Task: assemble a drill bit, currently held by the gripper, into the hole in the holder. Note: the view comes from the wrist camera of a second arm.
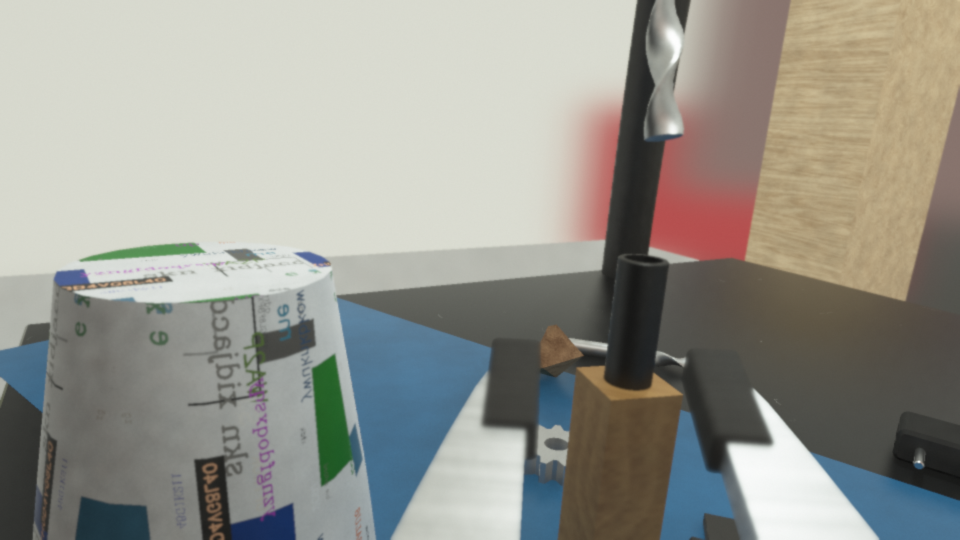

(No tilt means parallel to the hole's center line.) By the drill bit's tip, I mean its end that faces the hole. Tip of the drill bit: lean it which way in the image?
Left
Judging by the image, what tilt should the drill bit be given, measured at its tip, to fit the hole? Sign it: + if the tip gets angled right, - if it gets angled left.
-6°
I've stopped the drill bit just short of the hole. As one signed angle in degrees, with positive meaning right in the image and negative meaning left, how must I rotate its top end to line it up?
6°
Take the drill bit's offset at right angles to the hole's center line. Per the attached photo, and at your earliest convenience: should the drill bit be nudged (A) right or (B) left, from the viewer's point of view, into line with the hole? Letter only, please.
B
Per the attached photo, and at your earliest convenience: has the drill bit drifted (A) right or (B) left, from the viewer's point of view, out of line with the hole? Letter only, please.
A
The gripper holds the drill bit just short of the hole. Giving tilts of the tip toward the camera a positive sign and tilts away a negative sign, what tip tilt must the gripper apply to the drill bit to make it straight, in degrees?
-22°
